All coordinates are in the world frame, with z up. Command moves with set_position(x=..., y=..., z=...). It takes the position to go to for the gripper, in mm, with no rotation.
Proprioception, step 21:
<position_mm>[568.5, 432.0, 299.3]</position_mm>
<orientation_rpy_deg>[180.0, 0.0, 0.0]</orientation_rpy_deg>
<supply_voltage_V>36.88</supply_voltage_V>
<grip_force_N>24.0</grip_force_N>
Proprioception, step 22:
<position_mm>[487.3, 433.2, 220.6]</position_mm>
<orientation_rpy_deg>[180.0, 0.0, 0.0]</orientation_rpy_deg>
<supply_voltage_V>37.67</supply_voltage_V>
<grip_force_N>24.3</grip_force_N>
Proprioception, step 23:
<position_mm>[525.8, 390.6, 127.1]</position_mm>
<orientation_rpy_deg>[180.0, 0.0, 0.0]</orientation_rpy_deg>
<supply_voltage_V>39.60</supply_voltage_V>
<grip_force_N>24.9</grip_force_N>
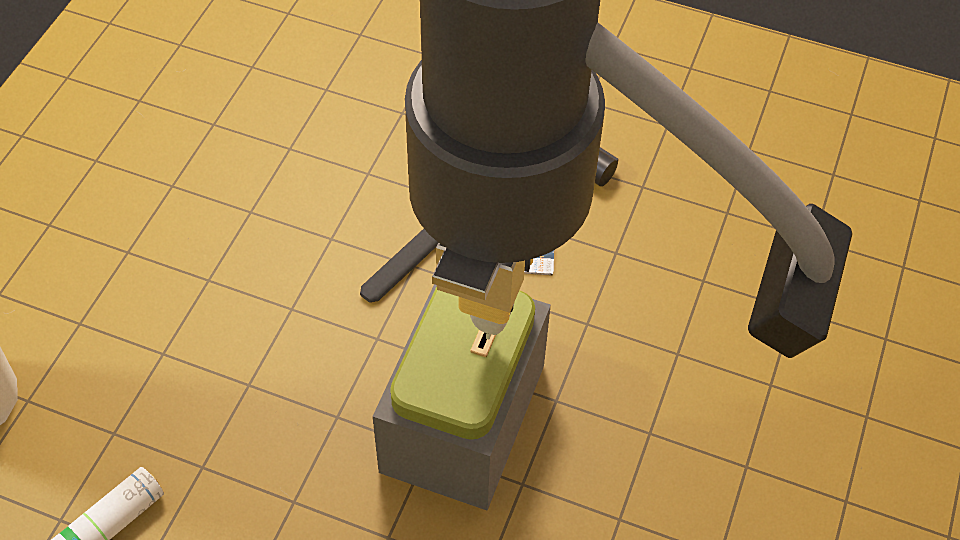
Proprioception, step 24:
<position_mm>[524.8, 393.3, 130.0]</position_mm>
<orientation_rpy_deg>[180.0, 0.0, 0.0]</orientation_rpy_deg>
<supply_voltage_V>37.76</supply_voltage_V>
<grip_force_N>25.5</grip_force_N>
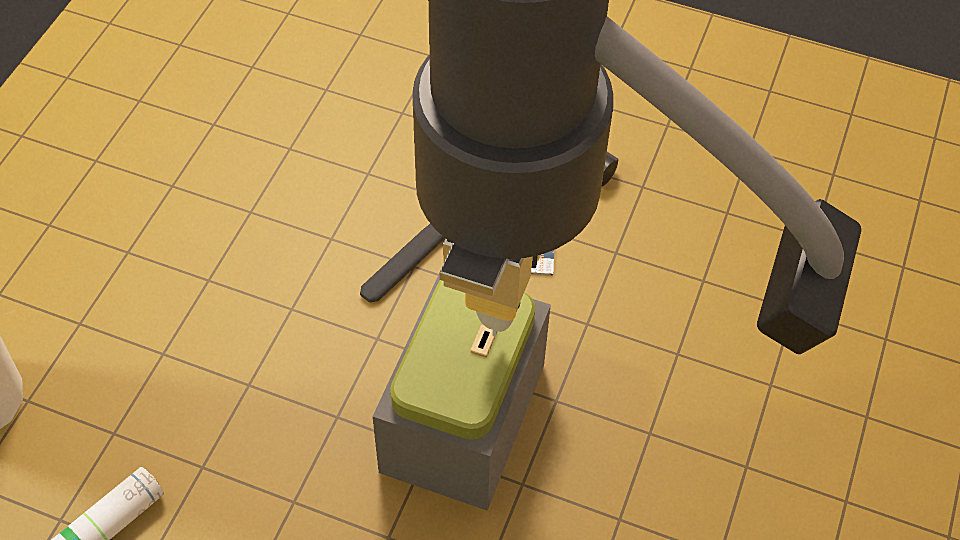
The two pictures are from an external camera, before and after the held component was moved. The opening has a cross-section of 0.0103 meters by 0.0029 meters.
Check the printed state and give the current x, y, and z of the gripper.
[524.8, 393.3, 130.0]
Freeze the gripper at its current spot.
set_position(x=524.8, y=393.3, z=130.0)
